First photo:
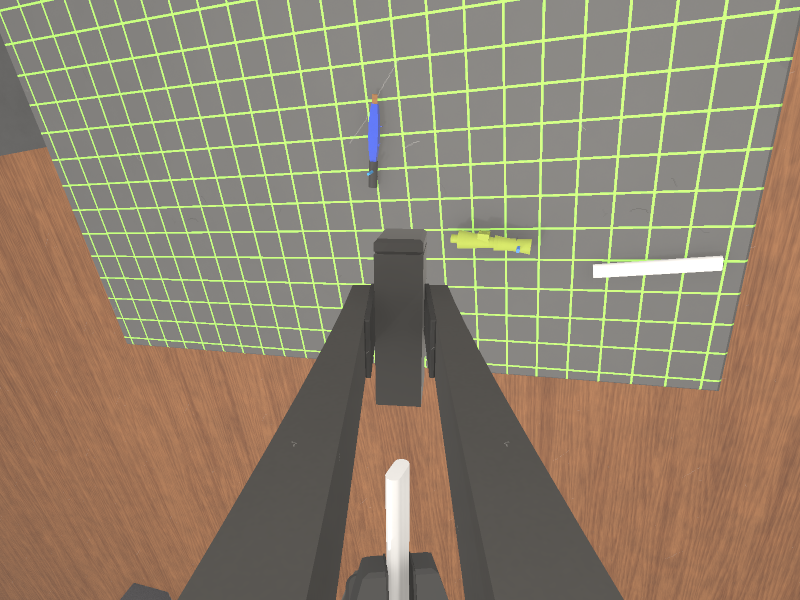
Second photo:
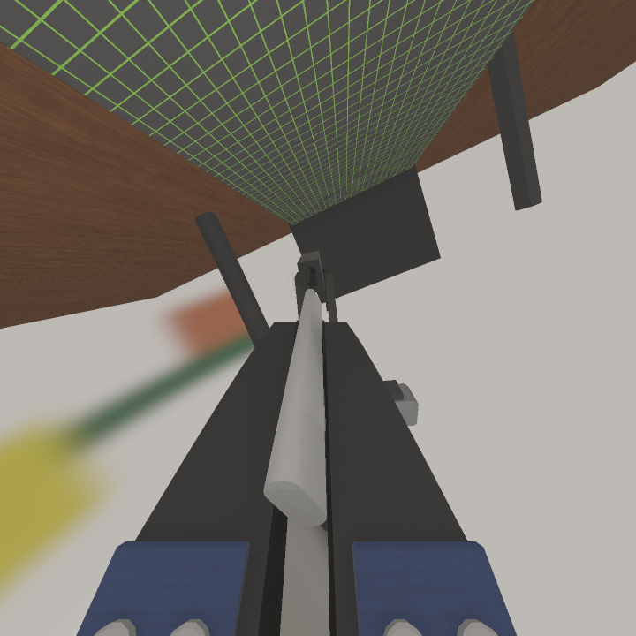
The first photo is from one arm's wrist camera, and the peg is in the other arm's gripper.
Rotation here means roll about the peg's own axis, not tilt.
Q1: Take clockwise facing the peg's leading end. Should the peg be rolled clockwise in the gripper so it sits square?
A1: no

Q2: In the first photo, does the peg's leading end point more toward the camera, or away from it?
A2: toward

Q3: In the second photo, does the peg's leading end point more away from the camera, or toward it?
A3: away

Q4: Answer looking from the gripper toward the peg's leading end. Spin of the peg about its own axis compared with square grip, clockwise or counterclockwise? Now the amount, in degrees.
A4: counterclockwise, 29°

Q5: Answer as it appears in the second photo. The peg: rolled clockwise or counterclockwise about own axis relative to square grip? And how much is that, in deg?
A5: counterclockwise, 29°
